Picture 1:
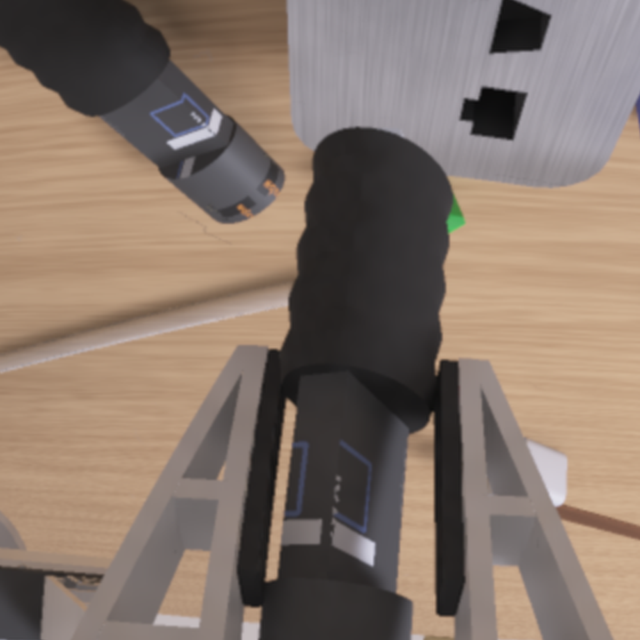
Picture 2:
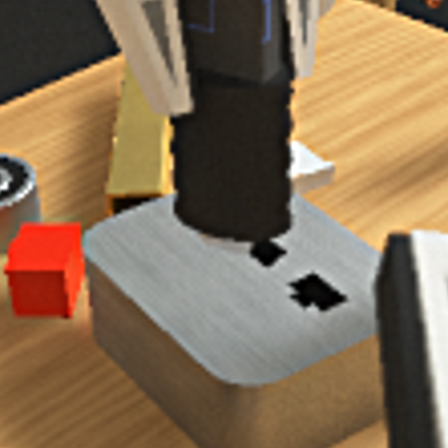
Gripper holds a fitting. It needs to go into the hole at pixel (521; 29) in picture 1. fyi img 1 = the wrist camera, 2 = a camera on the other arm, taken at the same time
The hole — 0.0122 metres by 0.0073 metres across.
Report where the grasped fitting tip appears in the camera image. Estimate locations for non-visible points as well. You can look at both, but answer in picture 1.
(389, 143)

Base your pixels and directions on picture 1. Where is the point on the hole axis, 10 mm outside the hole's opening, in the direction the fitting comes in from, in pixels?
(518, 78)

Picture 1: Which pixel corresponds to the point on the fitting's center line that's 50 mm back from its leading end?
(350, 482)

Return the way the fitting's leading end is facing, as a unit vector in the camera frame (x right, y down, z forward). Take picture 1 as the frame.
[0.05, -0.95, 0.30]

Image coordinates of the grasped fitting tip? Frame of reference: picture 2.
(233, 244)

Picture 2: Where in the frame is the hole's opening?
(264, 250)

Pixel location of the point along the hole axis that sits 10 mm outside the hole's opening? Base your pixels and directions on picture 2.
(264, 212)

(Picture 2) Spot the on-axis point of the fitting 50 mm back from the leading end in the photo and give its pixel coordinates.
(227, 17)

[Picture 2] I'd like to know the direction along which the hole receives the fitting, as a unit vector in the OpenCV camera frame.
[-0.01, 0.75, 0.66]

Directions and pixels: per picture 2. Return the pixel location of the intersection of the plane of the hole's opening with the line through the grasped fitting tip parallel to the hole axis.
(235, 302)

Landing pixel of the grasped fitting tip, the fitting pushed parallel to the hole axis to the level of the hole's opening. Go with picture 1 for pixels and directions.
(400, 69)

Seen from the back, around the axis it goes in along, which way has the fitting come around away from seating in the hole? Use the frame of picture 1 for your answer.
Counterclockwise

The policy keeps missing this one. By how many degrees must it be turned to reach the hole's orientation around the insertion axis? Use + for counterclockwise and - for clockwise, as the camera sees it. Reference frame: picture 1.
-26°

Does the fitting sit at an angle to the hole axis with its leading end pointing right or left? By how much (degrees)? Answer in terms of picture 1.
0°

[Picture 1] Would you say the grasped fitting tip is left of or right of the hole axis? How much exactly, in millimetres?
left, 17 mm

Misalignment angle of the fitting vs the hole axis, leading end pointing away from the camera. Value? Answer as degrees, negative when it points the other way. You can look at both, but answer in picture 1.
0

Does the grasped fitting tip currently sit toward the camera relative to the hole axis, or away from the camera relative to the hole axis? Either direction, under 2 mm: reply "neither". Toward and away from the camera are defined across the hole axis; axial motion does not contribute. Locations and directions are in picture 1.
away

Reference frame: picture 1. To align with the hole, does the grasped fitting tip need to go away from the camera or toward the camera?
toward
